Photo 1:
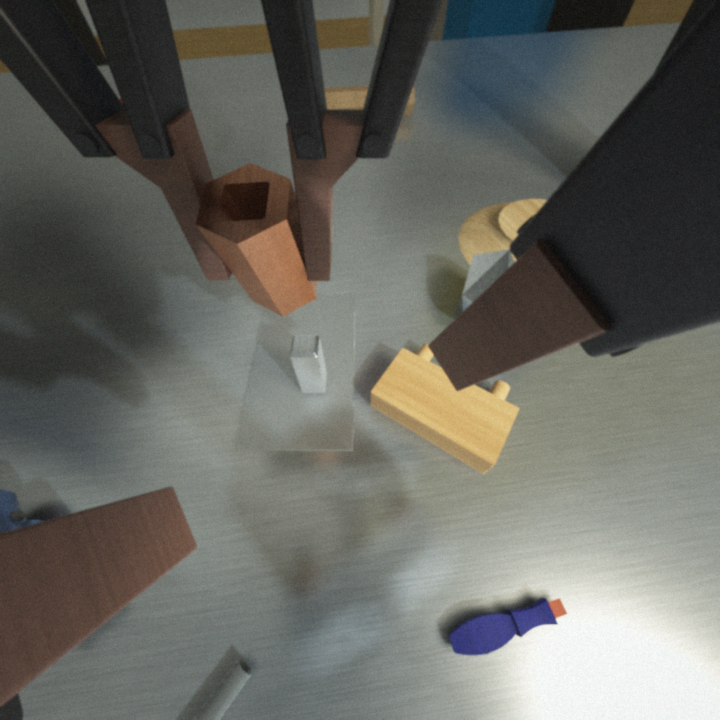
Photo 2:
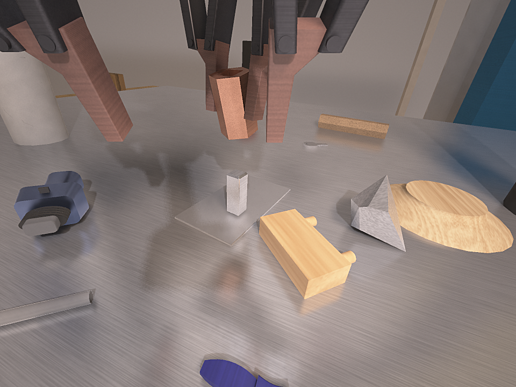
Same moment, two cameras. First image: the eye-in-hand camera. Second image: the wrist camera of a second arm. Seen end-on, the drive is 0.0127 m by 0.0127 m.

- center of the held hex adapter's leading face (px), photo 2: (239, 131)
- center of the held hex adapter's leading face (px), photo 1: (285, 284)
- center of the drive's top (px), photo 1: (304, 344)
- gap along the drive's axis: 31.2 mm

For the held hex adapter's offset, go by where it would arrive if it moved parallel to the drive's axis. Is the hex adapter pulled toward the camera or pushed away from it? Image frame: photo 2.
pushed

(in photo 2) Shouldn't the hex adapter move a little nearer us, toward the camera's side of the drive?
Yes
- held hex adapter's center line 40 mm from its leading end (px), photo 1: (245, 203)
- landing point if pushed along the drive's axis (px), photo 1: (299, 333)

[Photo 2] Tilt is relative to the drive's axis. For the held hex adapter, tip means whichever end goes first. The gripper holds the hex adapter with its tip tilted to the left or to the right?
The tip is tilted to the right.

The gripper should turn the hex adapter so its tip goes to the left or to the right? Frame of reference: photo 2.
So the tip goes to the left.

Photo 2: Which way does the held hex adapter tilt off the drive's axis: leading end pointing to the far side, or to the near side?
far side

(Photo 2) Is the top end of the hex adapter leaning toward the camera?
Yes
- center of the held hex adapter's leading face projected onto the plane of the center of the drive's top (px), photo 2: (238, 169)
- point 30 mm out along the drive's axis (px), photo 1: (291, 298)
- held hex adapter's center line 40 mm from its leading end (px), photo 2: (230, 74)
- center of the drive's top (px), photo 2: (237, 172)

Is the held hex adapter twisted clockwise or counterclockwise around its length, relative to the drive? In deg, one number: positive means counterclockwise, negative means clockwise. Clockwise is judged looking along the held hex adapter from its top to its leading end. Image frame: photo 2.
0
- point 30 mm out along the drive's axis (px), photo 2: (237, 135)
